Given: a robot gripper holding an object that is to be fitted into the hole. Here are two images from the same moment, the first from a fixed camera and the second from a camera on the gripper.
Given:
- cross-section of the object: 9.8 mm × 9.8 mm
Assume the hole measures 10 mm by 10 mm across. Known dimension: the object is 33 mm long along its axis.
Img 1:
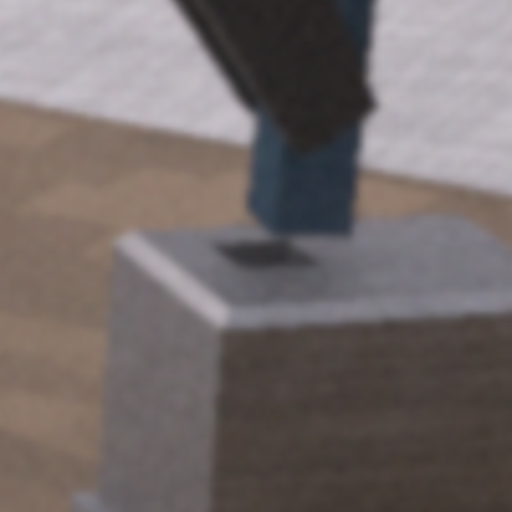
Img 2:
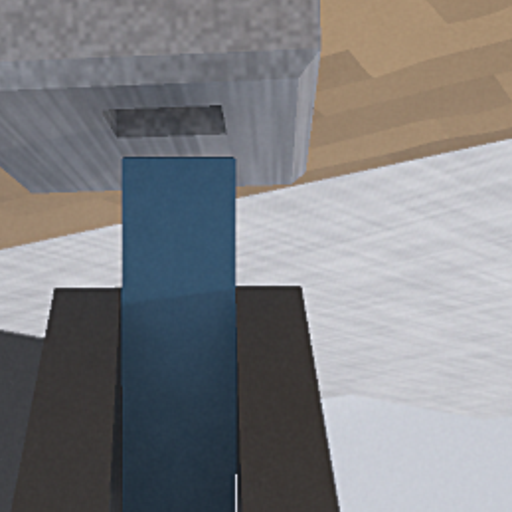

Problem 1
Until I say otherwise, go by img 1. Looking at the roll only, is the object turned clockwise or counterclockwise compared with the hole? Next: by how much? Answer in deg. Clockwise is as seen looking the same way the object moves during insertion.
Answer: Clockwise, 3 deg

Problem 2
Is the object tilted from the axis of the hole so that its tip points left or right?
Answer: Left

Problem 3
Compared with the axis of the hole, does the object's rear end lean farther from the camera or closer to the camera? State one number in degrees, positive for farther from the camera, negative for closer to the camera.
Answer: -1

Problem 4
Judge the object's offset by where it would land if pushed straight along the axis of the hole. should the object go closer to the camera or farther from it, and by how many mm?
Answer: closer to the camera, 2.5 mm

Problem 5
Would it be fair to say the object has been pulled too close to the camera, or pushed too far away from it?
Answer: pushed

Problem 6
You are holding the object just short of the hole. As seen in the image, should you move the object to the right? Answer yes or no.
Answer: No

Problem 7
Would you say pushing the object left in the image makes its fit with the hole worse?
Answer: No

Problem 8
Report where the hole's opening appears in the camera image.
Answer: [263, 254]

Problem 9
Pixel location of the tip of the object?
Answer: [298, 225]

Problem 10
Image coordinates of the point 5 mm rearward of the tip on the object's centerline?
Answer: [303, 183]

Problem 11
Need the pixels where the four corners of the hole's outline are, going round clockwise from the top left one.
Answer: [207, 243], [286, 239], [321, 264], [240, 269]

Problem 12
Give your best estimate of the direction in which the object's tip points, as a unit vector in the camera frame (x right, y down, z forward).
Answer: [-0.10, 0.99, 0.08]

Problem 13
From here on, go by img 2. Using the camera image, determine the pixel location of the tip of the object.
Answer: [180, 166]

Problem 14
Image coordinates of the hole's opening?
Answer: [166, 122]

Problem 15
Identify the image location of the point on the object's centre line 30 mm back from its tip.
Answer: [180, 500]

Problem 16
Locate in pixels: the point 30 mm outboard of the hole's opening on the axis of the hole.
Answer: [174, 473]

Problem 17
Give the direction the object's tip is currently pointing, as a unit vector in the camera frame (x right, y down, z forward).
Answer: [0.00, -1.00, -0.02]

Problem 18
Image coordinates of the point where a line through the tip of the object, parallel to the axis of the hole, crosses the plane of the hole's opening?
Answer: [179, 134]

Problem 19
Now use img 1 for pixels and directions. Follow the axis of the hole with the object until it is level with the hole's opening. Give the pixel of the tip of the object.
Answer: [297, 250]
